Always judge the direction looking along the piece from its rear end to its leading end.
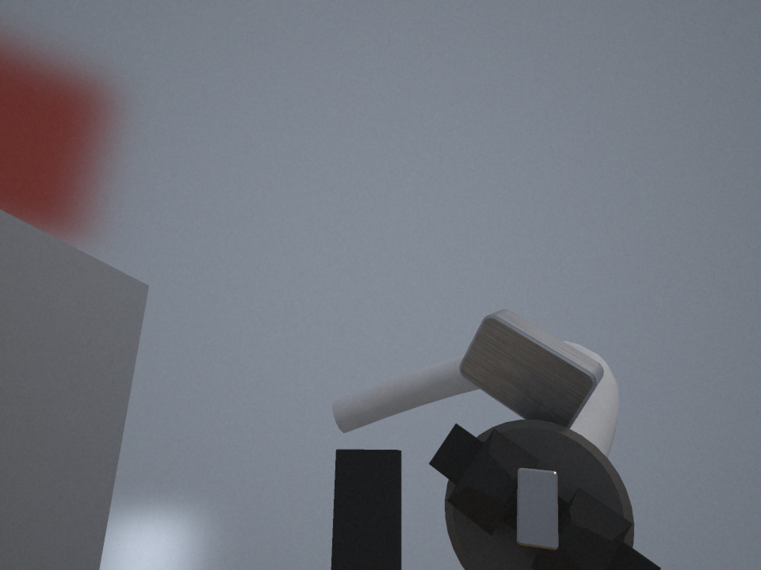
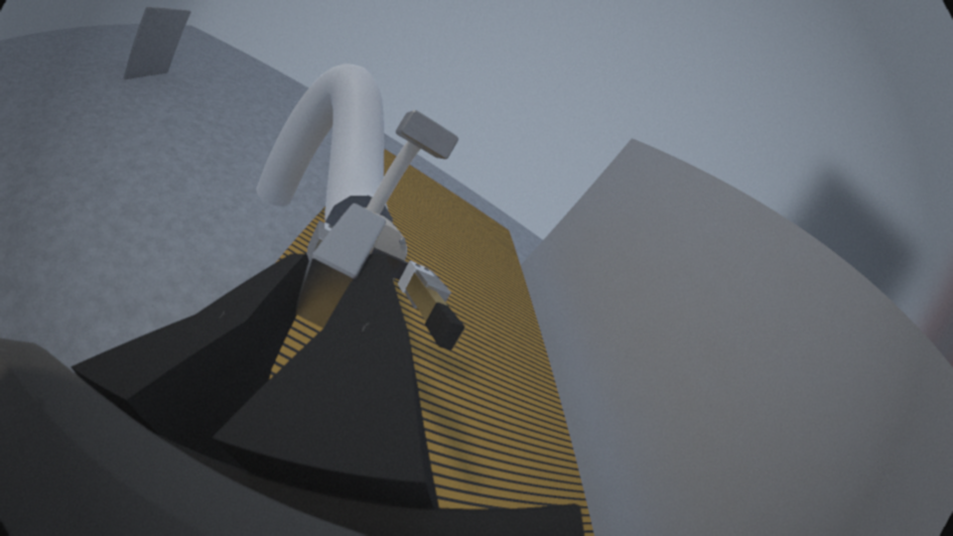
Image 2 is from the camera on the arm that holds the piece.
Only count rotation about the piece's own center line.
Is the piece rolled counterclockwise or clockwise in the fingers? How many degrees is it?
Clockwise, 31°

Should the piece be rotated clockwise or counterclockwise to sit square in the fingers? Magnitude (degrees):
Counterclockwise, 31°
